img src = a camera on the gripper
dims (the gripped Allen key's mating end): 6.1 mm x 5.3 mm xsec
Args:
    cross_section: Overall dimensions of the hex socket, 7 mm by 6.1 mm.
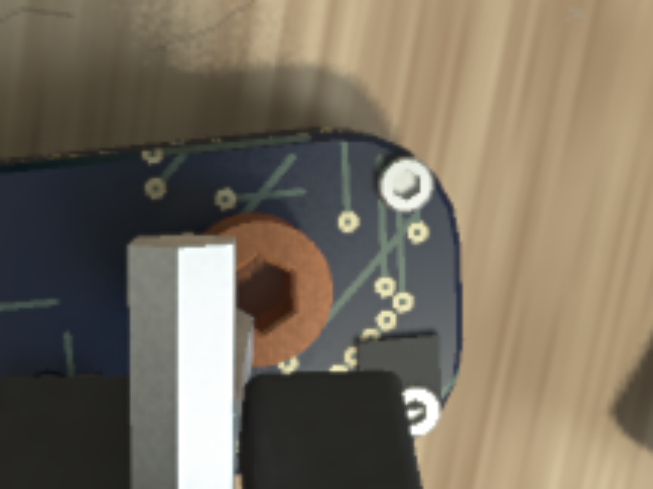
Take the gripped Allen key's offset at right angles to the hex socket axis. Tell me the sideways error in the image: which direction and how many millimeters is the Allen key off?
Left, 6 mm
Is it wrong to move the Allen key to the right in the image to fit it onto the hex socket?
No
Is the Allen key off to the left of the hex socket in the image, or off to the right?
It's off to the left.
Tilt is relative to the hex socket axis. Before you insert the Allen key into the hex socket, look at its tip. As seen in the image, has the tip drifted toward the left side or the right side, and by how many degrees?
The right side, 7 degrees
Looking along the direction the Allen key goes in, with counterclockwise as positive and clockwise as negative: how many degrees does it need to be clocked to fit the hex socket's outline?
5°
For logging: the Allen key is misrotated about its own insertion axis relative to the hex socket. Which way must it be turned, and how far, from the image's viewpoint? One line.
counterclockwise 5 degrees
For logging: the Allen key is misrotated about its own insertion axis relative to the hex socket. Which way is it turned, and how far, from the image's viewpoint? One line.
clockwise 5 degrees
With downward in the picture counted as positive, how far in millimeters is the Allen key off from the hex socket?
-1 mm
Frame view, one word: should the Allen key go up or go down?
down
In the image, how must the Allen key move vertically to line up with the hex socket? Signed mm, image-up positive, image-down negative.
-1 mm
